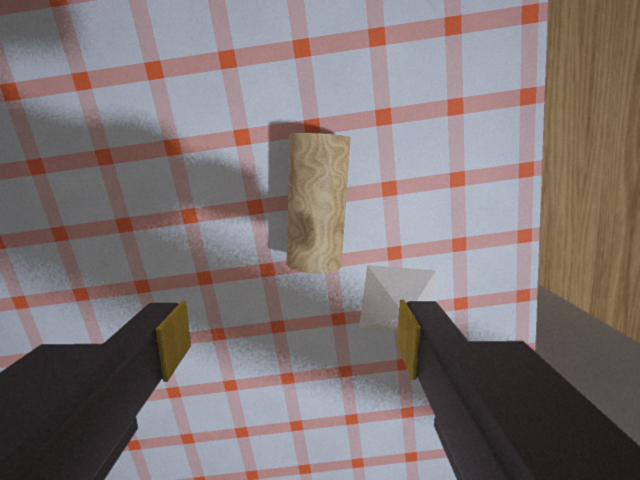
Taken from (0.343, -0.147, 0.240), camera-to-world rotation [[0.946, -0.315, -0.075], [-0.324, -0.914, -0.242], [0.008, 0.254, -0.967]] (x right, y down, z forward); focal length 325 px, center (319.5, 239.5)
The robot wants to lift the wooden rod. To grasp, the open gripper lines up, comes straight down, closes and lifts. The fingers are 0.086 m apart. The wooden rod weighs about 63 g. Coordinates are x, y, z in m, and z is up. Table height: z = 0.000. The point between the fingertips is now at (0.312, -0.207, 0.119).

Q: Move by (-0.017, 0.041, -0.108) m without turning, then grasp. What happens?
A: A finger hits the wooden rod on the way in.

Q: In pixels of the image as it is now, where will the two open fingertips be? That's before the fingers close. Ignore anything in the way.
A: (201, 204) and (323, 203)

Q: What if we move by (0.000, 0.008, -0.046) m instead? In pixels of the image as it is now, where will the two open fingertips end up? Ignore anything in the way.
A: (215, 269) and (374, 268)

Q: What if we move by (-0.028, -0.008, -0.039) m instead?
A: (176, 314) and (335, 313)
